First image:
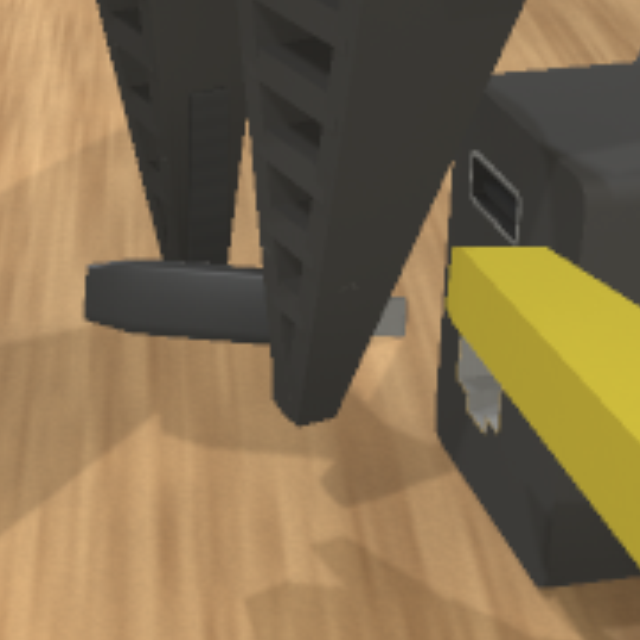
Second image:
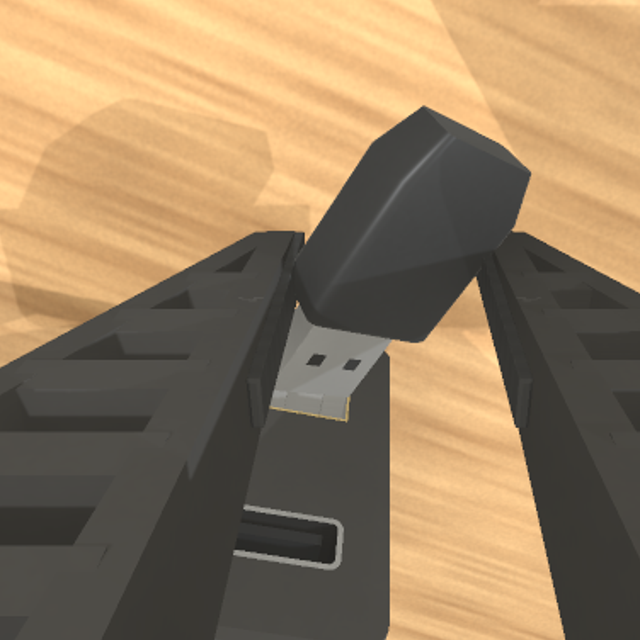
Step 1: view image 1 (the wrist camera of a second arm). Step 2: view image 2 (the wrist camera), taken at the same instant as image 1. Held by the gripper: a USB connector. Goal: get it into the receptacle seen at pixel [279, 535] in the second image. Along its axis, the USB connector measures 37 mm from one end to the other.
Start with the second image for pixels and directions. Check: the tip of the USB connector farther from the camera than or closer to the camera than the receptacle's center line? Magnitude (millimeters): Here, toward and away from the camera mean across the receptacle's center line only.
14.2 mm farther
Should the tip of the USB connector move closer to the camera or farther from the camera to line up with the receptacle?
Closer
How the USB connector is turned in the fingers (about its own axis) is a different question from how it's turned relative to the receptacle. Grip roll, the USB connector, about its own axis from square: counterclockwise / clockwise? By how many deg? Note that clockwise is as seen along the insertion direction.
29 degrees counterclockwise
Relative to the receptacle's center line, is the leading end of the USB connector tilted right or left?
Left
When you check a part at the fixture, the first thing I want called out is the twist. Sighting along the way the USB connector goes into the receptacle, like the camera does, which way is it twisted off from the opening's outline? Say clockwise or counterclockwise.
counterclockwise
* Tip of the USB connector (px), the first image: [405, 317]
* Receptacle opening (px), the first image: [494, 196]
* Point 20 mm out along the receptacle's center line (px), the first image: [324, 212]
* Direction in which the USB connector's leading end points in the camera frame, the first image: [0.98, 0.06, -0.21]
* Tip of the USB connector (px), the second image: [304, 381]
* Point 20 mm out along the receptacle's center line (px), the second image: [309, 389]
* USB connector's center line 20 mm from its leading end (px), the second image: [392, 259]
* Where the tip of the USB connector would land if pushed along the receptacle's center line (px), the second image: [291, 442]
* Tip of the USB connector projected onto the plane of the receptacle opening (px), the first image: [487, 309]
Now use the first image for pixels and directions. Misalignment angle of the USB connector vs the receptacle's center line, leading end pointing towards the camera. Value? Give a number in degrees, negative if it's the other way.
+18
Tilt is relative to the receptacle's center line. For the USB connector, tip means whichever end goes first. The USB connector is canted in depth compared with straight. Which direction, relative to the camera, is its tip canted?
Toward the camera
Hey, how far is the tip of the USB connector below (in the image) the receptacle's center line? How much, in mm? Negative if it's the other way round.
+12.8
